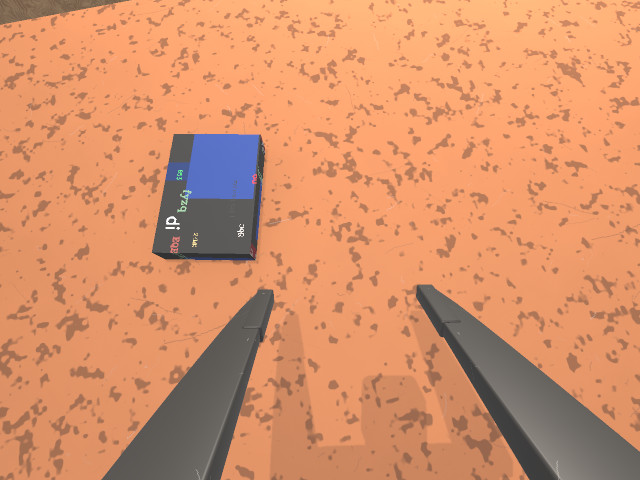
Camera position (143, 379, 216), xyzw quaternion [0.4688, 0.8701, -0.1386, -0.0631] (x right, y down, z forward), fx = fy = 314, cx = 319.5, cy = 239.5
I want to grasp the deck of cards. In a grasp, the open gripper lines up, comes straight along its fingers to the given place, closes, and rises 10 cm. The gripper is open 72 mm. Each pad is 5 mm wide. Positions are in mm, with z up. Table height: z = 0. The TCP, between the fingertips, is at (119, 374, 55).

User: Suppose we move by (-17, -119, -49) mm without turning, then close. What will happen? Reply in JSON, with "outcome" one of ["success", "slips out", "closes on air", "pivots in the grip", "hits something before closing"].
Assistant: {"outcome": "success"}

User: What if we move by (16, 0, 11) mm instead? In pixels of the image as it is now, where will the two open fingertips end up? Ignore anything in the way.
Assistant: (250, 320) and (406, 316)

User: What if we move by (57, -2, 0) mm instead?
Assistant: (199, 395) and (353, 391)

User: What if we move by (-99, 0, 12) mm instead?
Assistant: (376, 141) and (508, 137)

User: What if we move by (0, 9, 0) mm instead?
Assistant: (289, 306) and (432, 301)
